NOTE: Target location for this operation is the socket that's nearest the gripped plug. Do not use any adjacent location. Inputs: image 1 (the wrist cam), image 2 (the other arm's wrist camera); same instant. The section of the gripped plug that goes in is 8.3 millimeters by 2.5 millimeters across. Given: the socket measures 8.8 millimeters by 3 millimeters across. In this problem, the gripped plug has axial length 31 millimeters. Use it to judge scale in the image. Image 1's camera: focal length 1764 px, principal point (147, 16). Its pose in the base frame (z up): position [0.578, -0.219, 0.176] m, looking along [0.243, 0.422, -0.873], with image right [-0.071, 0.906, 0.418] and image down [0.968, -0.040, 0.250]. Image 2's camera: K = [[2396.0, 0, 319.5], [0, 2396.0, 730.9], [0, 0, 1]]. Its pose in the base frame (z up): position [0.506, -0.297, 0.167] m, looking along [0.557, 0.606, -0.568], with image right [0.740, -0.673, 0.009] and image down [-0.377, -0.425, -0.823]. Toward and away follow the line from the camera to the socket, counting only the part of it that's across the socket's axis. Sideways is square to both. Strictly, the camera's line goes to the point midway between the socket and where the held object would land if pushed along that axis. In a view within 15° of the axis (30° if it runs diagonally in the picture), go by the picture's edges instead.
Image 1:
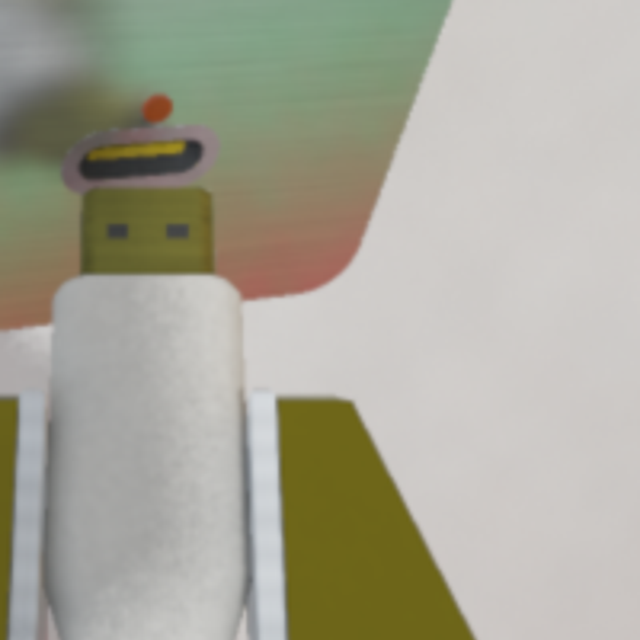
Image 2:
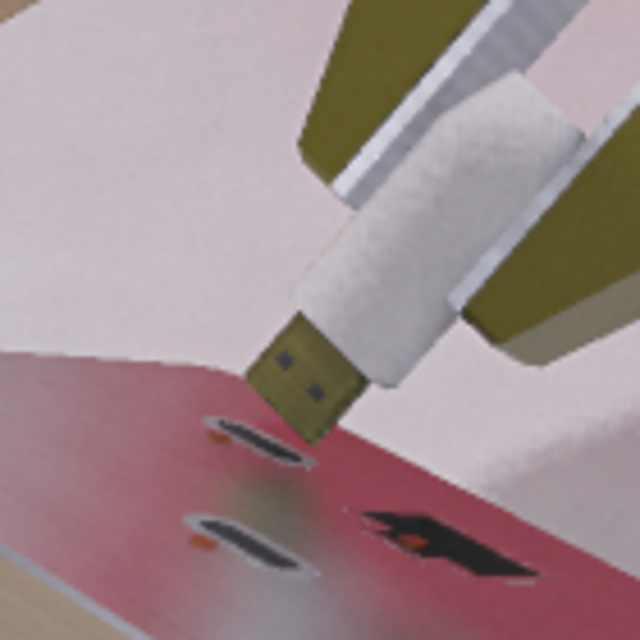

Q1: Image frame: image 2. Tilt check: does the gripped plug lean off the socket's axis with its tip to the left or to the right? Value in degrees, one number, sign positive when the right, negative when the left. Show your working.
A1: Tip at (278, 411)
30 mm back along its center line: (544, 108)
If it were straight, that would be at (387, 20)
The difference has a component of 175.8 px to the right
At about 13.65 px/mm, that's 175.8 / 13.65 = 12.9 mm
Its tail end leans asin(12.9 / 30) = 25° that way, so its tip points to the left
Answer: -25

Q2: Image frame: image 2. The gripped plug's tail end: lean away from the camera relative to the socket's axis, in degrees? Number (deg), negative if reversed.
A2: 2

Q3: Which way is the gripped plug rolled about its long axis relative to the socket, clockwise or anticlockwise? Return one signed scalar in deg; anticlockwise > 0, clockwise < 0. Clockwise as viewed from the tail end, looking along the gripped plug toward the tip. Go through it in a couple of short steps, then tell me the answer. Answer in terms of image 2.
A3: Across its tip, its midline runs from (243, 376) to (313, 447)
Matched to the socket, that would run from (250, 379) to (306, 443)
So it's rolled about 16° anticlockwise
Answer: 16

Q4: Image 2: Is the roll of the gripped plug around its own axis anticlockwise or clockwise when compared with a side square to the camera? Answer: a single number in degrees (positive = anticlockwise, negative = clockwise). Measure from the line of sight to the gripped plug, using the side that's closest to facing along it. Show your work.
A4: Across its tip, its midline runs from (243, 376) to (313, 447)
Square to the camera, that would run from (238, 375) to (318, 447)
So it's rolled about 22° clockwise
Answer: -22
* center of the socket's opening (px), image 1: (141, 159)
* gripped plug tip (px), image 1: (147, 195)
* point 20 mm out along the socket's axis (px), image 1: (272, 389)
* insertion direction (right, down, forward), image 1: [-0.37, -0.58, 0.73]
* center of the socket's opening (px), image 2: (258, 441)
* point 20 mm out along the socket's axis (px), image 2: (329, 188)
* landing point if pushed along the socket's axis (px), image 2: (269, 444)
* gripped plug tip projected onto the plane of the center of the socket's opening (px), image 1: (132, 167)

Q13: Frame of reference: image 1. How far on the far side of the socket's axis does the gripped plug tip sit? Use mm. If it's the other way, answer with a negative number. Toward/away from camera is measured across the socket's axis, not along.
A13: 0.2
